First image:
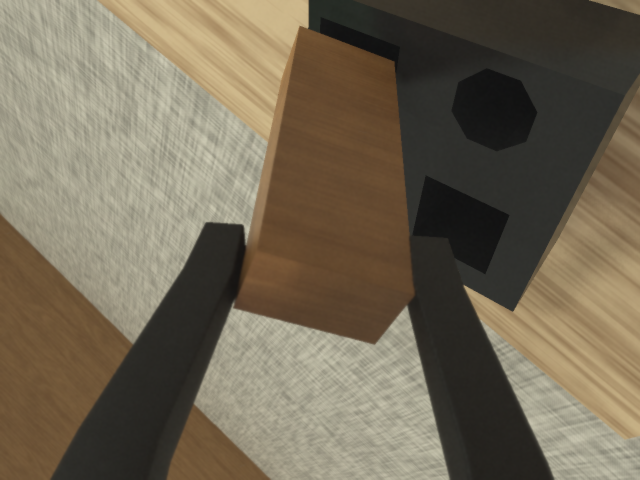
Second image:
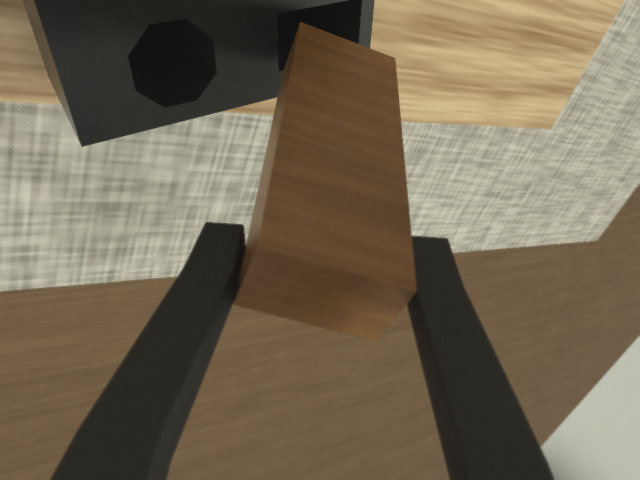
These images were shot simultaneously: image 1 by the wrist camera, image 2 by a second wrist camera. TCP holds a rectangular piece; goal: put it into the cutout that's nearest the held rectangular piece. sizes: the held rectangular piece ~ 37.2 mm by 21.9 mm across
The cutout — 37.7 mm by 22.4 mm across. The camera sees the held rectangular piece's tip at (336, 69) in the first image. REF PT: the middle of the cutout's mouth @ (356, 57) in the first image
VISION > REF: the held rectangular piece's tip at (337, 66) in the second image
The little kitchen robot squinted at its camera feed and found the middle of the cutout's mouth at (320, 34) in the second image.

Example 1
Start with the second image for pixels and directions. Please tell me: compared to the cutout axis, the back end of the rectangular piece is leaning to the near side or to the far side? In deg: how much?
26° to the near side

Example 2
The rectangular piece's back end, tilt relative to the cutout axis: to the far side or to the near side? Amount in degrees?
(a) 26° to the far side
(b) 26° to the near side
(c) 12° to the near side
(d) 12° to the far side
b

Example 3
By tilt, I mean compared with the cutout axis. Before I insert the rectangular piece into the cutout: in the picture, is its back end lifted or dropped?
Dropped

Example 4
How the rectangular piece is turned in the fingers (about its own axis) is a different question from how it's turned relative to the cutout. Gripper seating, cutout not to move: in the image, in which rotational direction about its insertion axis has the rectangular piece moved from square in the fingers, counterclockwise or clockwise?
Clockwise

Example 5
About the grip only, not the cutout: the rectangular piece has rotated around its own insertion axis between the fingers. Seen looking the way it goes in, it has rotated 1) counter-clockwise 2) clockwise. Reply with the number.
2

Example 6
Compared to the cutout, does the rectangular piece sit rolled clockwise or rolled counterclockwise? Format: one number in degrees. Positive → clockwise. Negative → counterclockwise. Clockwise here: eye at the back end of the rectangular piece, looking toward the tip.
18
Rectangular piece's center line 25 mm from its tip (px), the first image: (334, 105)
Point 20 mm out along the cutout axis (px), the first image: (327, 78)
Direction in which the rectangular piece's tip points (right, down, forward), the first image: [0.06, -0.71, 0.70]
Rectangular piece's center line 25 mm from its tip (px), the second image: (335, 101)
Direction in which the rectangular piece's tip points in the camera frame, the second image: [0.06, -0.71, 0.70]
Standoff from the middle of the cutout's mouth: 19.1 mm
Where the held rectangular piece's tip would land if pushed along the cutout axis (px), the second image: (312, 47)
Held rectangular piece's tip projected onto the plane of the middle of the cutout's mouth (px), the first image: (365, 50)

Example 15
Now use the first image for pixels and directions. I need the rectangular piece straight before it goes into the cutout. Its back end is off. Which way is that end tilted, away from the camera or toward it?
Toward the camera.
